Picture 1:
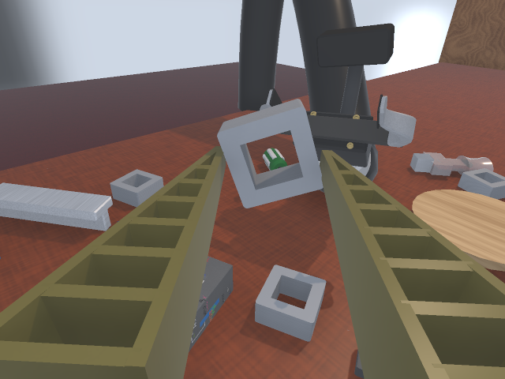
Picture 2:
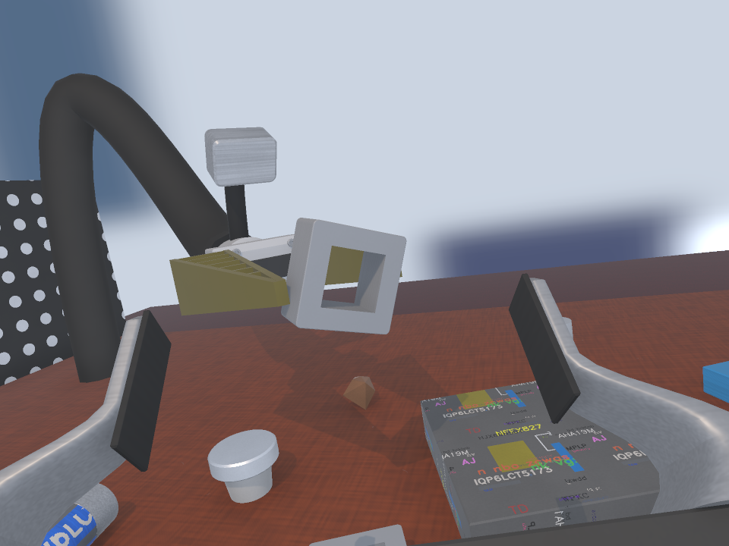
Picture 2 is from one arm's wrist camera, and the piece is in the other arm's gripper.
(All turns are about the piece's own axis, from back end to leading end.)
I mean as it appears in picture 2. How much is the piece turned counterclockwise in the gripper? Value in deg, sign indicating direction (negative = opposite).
-19.2
